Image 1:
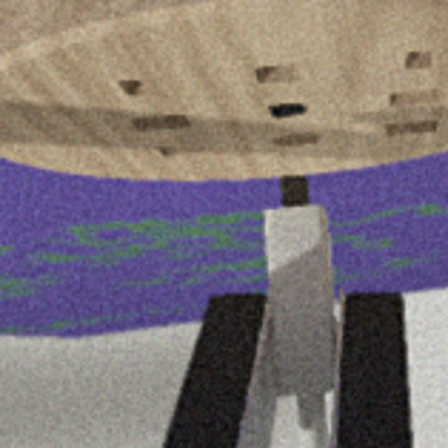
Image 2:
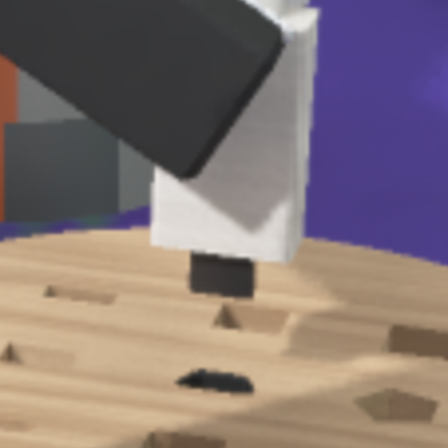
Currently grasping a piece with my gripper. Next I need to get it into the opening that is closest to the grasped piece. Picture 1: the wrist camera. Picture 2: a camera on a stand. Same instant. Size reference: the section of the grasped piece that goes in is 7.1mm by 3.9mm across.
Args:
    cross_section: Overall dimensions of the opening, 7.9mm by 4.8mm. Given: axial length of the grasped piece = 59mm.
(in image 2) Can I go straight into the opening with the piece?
Yes. It's lined up and straight, so guide it straight in.
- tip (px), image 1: [294, 178]
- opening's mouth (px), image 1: [288, 110]
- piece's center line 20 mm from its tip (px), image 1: [305, 320]
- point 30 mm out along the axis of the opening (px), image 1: [304, 319]
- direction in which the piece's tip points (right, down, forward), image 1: [-0.10, -0.93, 0.34]
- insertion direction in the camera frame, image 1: [-0.10, -0.93, 0.34]
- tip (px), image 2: [224, 290]
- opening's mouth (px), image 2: [217, 381]
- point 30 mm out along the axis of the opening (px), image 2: [234, 107]
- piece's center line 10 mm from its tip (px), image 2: [229, 198]
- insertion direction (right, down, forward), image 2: [-0.09, 0.84, 0.54]
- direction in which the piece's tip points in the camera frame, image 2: [-0.09, 0.84, 0.54]
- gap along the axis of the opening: 10.2 mm
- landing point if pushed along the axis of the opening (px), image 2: [218, 381]
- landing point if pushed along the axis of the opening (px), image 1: [289, 110]

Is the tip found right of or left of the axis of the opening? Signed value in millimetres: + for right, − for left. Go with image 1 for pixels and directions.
0.1
